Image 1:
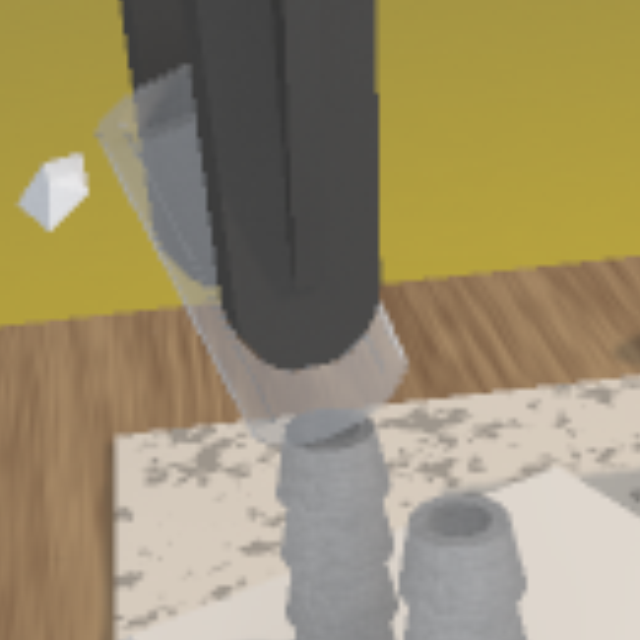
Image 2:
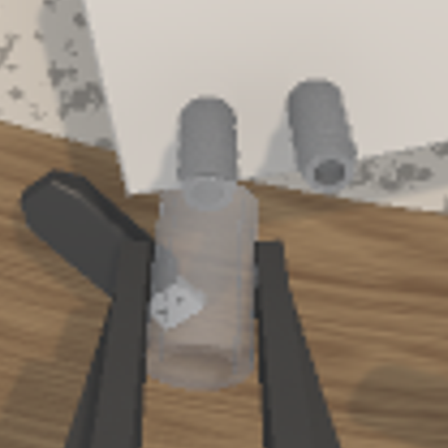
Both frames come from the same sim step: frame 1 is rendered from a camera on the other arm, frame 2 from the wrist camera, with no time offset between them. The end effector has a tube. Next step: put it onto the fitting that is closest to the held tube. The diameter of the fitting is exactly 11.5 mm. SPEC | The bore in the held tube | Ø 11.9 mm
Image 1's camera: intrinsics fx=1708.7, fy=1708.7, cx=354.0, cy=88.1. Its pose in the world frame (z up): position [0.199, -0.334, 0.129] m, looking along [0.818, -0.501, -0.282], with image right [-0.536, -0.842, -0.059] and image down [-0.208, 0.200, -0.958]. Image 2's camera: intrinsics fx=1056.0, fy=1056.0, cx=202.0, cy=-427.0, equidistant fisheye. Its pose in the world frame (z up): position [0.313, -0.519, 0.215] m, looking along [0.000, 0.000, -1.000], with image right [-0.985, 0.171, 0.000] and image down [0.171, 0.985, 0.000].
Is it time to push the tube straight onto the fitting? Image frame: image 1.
No. Tilt the tube's rear end 19.7° to the right and 4.1° away from the viewer, pivoting on its leading end. Then guide it straight on.
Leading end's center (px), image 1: (327, 392)
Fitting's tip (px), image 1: (329, 428)
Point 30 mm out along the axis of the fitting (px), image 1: (309, 140)
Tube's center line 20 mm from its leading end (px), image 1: (244, 223)
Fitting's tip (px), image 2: (208, 192)
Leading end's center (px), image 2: (208, 203)
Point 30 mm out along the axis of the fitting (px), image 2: (209, 292)
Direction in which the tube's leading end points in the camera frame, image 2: [0.05, -0.34, 0.94]
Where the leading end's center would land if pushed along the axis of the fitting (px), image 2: (208, 192)
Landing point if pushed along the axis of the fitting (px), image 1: (330, 428)
